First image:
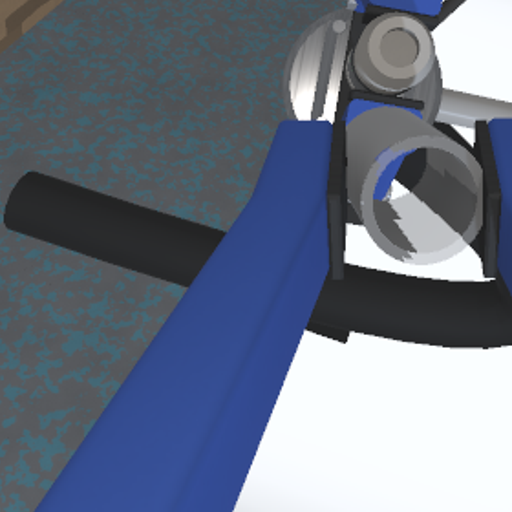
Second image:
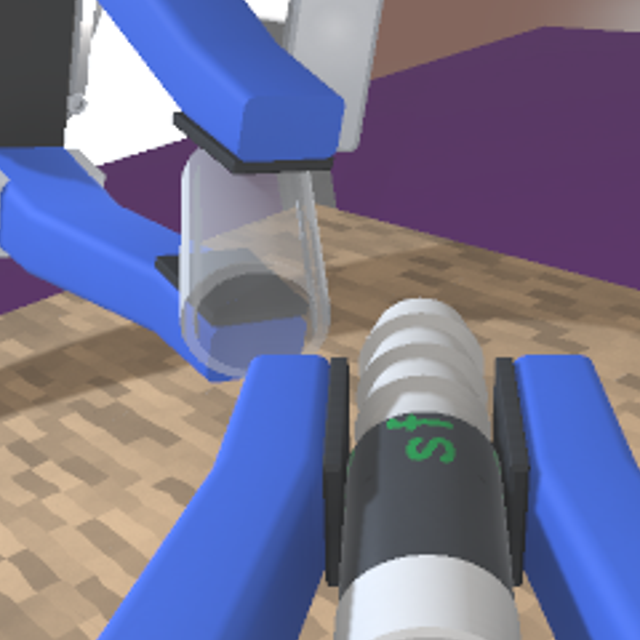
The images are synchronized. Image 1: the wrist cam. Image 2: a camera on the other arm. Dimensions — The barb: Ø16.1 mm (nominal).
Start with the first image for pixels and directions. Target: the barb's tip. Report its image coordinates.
(399, 47)

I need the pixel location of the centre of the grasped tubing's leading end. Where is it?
(385, 157)

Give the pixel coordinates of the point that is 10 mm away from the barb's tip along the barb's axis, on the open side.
(404, 42)

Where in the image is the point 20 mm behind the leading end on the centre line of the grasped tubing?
(406, 180)

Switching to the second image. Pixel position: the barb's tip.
(420, 339)

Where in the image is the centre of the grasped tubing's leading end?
(256, 322)

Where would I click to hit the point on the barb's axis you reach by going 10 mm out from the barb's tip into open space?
(419, 301)

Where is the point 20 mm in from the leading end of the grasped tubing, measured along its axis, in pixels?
(250, 238)

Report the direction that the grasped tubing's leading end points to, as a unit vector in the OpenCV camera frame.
[0.13, 0.58, -0.81]

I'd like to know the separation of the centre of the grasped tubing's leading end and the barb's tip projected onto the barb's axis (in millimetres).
3

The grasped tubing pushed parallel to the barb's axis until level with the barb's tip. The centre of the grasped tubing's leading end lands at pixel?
(254, 333)

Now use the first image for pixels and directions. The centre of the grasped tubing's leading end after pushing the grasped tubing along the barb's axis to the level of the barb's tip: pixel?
(384, 157)

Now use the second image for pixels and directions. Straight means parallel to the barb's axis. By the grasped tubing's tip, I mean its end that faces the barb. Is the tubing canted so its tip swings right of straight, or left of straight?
Right

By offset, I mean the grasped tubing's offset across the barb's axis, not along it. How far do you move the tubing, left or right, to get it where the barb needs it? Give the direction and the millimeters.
22 mm right

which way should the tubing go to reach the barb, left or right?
right

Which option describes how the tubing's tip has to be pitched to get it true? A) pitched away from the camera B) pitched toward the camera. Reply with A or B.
B

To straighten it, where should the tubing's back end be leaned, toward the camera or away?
It should be leaned away from the camera.
